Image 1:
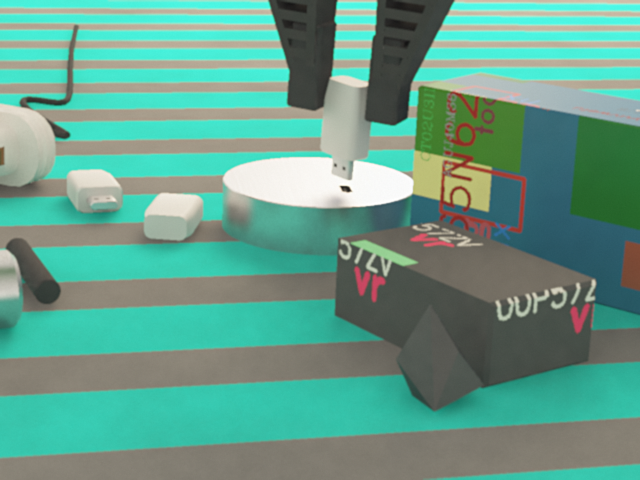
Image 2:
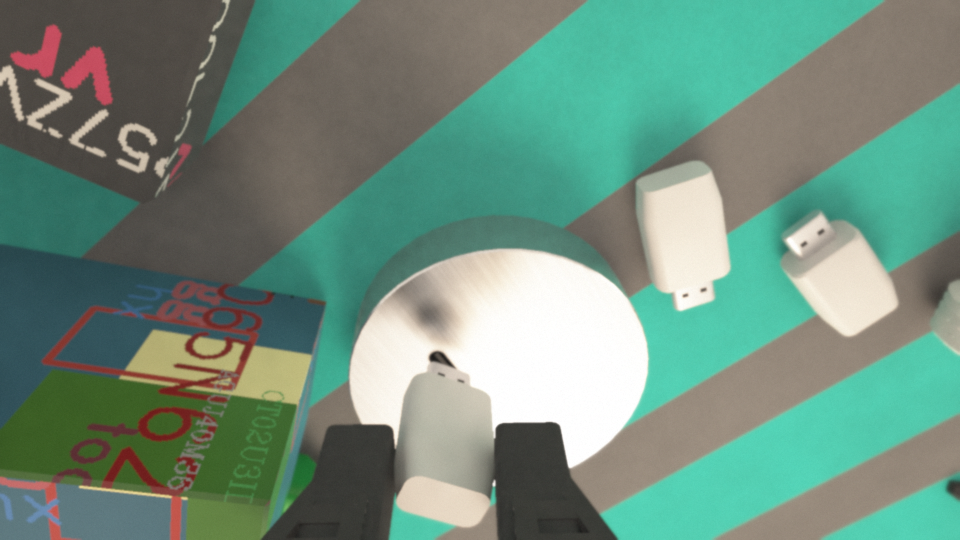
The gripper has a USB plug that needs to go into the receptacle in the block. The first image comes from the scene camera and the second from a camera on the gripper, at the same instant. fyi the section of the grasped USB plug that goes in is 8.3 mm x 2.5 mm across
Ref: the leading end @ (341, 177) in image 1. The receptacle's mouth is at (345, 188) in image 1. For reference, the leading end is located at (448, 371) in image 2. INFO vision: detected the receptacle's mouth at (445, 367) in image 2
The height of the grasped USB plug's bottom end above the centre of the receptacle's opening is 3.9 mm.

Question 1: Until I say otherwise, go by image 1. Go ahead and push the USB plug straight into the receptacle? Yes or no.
No. Tilt the USB plug's tail end 3 degrees left, pivoting on its leading end. Roll it 35 degrees clockwise, as seen from its tail end. Shift the USB plug 1 mm right and 2 mm away from the camera. Then guide it straight in.
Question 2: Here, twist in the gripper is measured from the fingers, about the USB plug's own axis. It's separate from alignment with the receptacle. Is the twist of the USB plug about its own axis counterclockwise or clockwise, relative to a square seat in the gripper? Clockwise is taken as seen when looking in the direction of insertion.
clockwise
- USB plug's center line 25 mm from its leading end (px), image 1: (349, 93)
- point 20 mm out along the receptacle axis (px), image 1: (349, 121)
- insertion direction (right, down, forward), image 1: [-0.04, 0.96, 0.29]
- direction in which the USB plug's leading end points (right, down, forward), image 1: [-0.08, 0.94, 0.32]
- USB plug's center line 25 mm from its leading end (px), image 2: (444, 482)
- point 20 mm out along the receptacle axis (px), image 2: (448, 448)
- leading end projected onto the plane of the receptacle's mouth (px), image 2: (448, 358)
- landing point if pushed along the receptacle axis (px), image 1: (341, 190)
